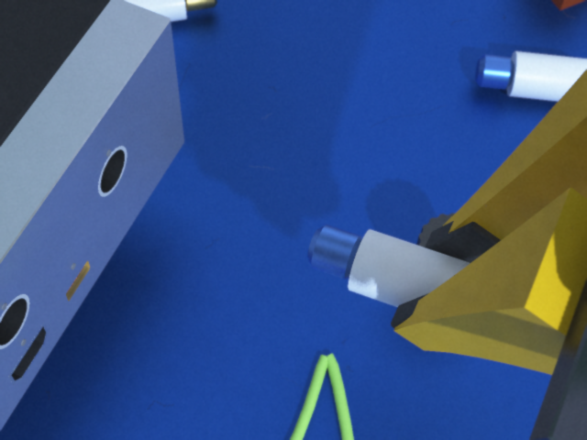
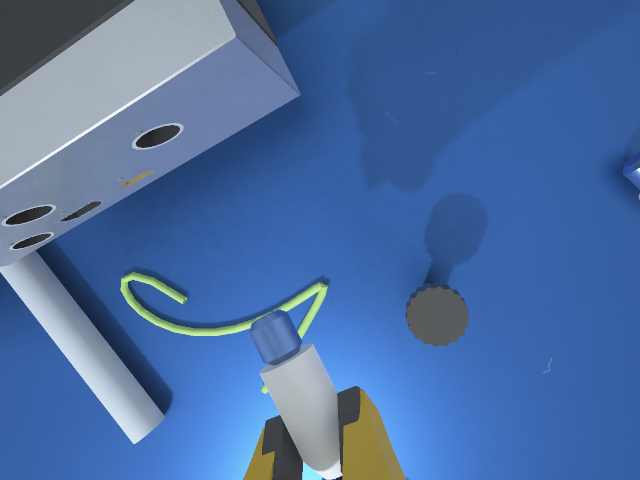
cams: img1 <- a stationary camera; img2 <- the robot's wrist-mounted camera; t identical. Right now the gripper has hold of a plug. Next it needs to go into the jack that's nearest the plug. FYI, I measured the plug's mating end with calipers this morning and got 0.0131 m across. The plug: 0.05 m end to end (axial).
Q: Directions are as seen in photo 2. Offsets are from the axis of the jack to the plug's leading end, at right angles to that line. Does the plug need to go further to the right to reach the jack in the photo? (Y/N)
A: N

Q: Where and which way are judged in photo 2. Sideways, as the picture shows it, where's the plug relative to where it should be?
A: Too far right

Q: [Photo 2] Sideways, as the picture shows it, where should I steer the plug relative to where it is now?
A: Further left

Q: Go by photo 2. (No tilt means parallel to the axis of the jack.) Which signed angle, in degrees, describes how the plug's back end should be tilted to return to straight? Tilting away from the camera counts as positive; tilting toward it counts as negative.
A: +5.0°

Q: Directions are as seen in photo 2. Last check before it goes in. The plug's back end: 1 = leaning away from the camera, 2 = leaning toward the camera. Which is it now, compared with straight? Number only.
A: 2

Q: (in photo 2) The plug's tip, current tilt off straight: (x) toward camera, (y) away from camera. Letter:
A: y
